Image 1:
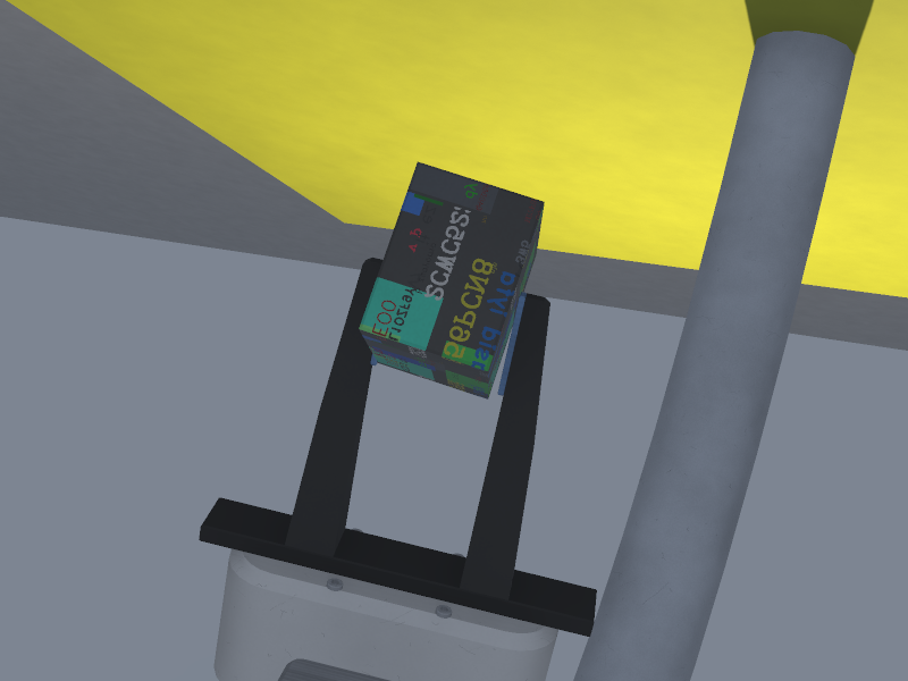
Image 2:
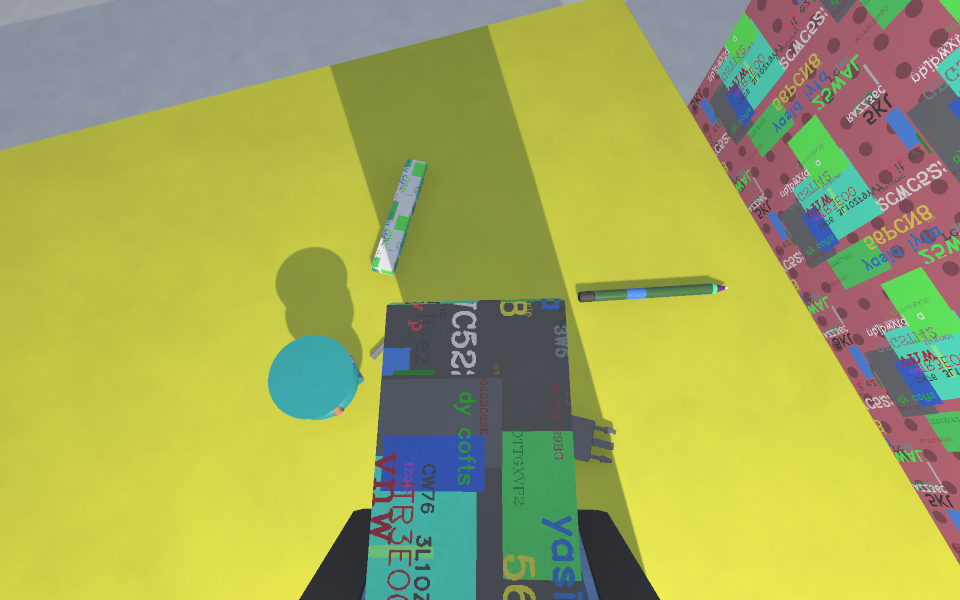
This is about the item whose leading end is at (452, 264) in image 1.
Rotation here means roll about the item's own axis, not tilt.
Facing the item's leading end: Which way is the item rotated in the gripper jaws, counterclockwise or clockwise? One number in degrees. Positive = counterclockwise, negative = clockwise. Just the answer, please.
-5
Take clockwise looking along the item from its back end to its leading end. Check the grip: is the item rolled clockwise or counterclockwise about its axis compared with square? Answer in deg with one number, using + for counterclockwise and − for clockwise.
5
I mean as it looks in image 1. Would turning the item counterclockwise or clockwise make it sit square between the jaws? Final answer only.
Counterclockwise
